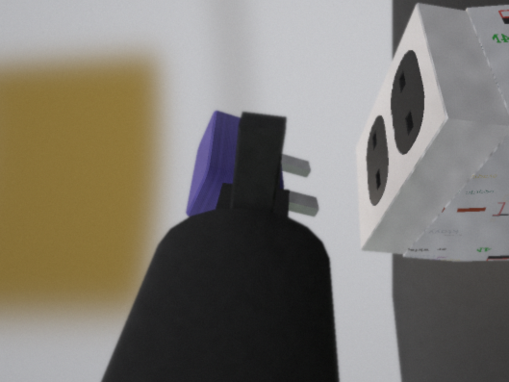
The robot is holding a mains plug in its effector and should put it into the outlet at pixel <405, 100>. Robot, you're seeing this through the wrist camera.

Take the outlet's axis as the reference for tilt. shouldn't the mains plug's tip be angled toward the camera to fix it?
yes

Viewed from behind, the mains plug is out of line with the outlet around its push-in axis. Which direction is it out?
Counterclockwise

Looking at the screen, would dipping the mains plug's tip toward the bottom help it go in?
No

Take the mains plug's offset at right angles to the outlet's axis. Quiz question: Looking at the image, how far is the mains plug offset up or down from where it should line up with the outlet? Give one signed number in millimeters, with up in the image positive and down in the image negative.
-38.9 mm

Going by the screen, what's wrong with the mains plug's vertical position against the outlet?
It's low

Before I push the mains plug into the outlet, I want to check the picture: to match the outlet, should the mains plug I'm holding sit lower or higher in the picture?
higher

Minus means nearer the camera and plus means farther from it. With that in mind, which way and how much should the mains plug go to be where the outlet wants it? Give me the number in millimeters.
-10.5 mm

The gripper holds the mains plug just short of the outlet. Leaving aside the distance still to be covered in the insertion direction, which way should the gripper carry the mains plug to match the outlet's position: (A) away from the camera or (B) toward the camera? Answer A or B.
B
